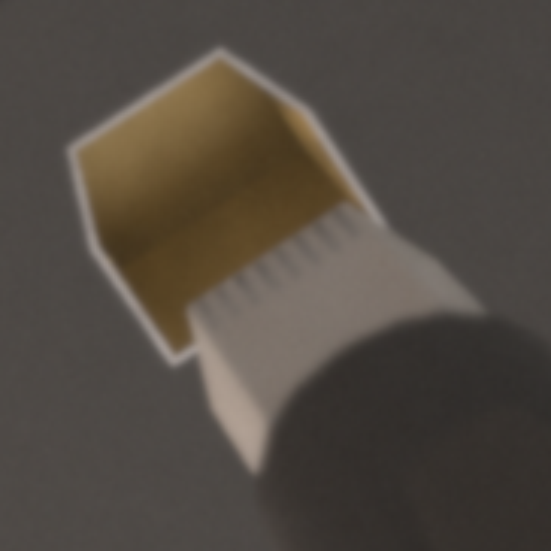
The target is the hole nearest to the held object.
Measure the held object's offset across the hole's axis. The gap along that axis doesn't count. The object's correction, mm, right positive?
-0.7 mm
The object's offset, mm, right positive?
0.7 mm
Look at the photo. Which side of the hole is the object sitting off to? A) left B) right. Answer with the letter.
B
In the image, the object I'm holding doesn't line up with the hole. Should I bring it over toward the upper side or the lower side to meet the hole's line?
upper
